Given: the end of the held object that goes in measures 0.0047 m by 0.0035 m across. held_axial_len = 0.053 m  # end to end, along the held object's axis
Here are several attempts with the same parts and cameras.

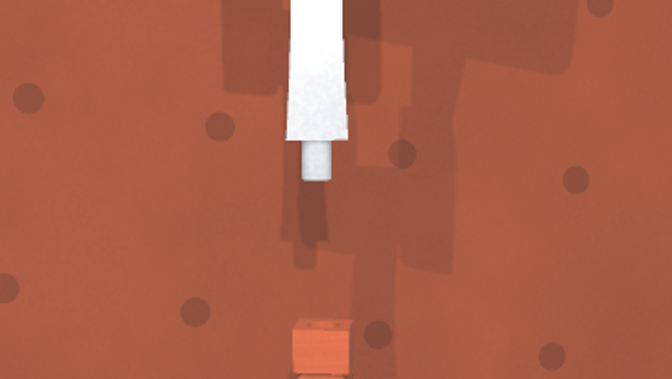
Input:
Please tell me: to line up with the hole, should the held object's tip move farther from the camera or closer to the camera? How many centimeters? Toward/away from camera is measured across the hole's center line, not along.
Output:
0.17 cm farther

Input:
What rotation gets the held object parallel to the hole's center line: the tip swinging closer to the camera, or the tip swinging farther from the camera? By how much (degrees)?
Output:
0 degrees
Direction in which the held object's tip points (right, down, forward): [0.00, 0.99, 0.16]
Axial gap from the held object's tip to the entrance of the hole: 2.45 cm

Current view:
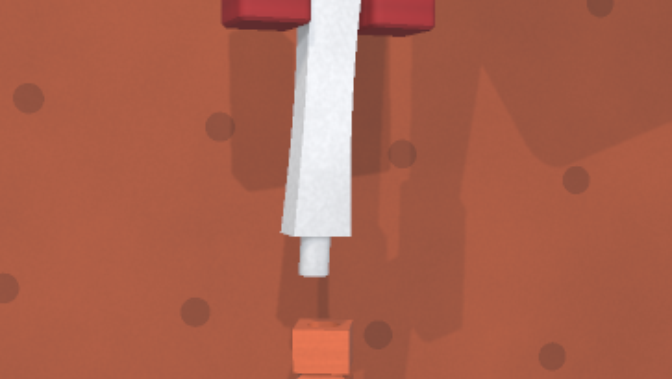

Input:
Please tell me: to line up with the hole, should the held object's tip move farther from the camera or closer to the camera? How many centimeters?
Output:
0.88 cm farther

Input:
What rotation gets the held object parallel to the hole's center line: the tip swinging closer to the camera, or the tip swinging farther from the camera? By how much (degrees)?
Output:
0 degrees
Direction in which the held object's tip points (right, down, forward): [-0.06, 0.98, 0.17]
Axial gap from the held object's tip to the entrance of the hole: 1.02 cm

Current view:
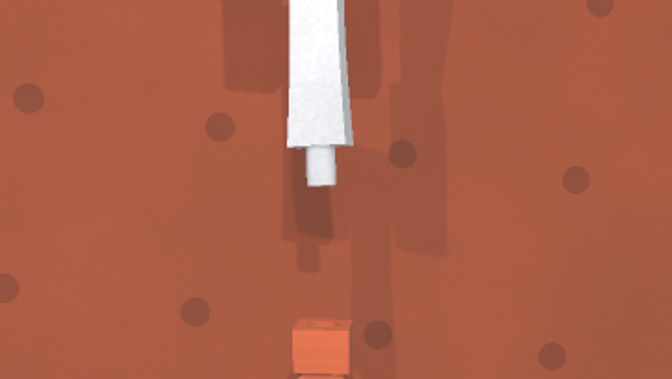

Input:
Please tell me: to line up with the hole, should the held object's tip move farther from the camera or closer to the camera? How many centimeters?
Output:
0.15 cm farther

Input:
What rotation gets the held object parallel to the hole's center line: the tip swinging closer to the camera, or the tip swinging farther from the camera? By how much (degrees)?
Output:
5 degrees farther
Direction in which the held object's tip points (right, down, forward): [0.03, 1.00, 0.07]
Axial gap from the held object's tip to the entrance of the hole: 2.35 cm

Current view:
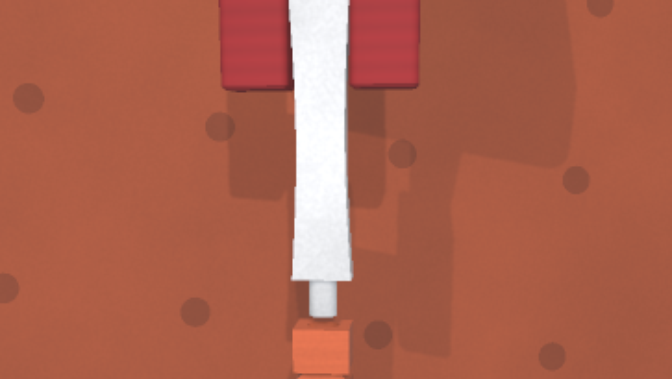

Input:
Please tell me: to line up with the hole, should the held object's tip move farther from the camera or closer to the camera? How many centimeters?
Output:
0.00 cm

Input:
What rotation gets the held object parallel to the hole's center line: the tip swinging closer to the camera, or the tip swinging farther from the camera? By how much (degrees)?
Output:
0 degrees
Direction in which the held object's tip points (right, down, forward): [0.01, 0.99, 0.16]
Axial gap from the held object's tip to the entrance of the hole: 0.17 cm

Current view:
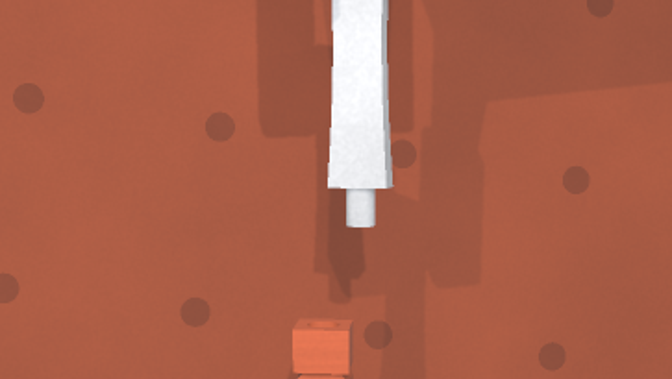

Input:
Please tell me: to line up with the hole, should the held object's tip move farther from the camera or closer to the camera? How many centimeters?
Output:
0.08 cm farther

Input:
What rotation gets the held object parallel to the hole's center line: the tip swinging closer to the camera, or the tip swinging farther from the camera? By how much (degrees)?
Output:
0 degrees
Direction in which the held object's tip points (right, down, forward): [0.01, 0.99, 0.16]
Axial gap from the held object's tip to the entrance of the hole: 1.68 cm

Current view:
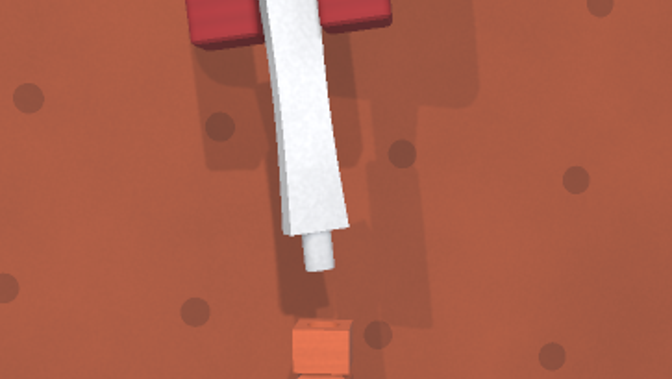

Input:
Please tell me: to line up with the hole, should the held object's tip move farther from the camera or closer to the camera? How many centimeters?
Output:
0.35 cm farther

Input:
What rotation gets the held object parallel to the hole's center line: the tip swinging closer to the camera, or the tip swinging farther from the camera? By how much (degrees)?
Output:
1 degree farther
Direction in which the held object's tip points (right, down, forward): [0.12, 0.98, 0.13]
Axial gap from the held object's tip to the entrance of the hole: 1.01 cm

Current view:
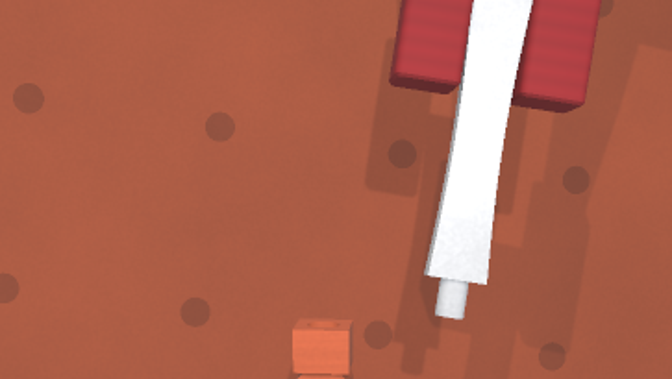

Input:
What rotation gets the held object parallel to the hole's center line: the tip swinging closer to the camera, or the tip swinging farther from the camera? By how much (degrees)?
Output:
8 degrees farther
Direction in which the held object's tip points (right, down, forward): [-0.15, 0.99, 0.03]
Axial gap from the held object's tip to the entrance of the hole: 0.14 cm

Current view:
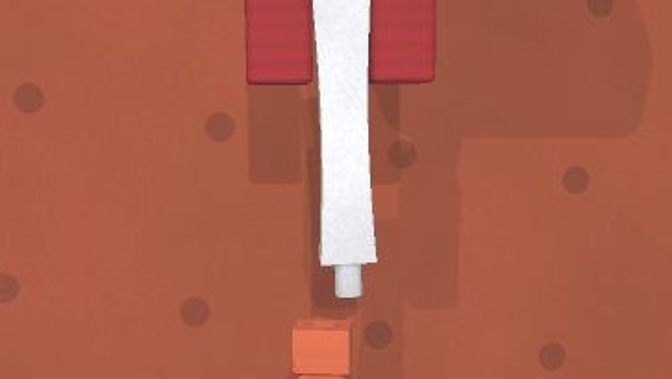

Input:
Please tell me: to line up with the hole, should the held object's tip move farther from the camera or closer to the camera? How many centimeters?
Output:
1.02 cm closer

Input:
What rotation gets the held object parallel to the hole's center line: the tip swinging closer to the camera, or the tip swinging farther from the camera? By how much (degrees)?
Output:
5 degrees closer
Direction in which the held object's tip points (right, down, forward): [0.04, 0.97, 0.24]
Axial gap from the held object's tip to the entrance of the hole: 0.30 cm
